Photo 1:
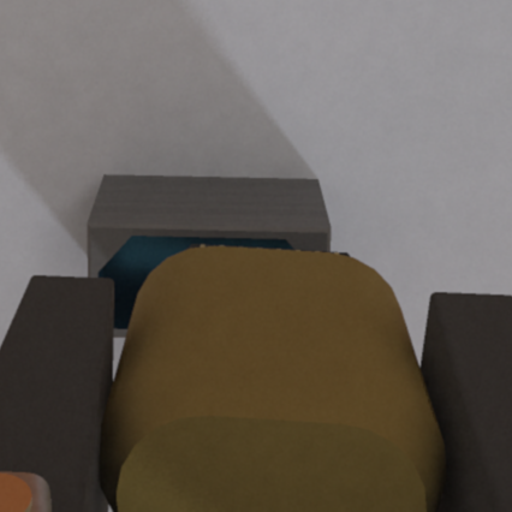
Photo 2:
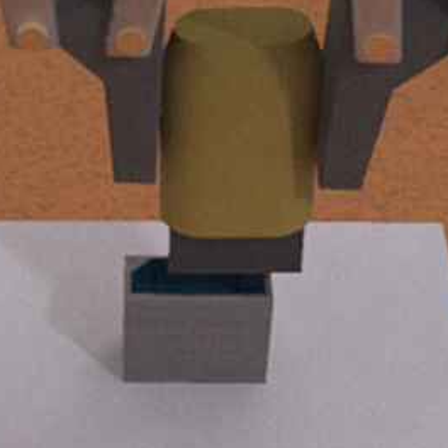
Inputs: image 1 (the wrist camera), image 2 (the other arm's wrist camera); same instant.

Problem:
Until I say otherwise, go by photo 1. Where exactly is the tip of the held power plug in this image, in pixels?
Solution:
[266, 293]

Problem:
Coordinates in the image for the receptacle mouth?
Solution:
[207, 284]

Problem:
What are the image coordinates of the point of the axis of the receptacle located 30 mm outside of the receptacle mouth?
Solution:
[202, 408]

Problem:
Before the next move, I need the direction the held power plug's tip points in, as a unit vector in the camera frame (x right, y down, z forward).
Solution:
[0.07, -0.24, 0.97]

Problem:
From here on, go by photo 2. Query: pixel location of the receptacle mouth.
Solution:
[197, 275]

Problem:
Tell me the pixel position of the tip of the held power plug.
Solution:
[234, 257]

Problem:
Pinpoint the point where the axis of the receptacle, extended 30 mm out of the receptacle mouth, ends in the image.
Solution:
[205, 133]

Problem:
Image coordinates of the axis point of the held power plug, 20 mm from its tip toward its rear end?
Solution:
[237, 161]

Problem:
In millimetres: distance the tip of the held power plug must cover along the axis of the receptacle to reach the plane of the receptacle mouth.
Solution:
3.7 mm

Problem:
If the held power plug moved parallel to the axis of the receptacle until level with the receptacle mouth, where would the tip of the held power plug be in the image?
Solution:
[232, 274]

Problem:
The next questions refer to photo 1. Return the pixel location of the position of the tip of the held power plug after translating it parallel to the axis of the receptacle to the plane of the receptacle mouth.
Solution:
[265, 281]

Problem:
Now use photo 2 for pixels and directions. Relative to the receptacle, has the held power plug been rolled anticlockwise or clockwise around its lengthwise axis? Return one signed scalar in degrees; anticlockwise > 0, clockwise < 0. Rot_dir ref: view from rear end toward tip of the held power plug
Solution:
-1.5

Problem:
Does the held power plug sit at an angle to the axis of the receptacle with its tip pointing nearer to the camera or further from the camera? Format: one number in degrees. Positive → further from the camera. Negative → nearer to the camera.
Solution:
-1.6

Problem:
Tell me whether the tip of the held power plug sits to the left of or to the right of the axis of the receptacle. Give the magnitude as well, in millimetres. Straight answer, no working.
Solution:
6.3 mm right

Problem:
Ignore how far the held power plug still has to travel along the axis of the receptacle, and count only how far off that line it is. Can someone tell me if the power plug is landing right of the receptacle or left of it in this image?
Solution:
It's landing right of it.

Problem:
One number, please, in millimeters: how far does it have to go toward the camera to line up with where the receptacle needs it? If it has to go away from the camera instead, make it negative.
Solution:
+1.0 mm

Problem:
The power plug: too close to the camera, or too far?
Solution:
Too far

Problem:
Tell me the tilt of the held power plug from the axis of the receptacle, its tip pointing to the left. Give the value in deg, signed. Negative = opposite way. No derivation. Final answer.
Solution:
-1.7

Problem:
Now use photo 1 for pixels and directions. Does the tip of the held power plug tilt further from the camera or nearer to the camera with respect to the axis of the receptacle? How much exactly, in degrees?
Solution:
1.7 deg further

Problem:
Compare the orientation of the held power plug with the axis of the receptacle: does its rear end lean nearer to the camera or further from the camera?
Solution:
Nearer
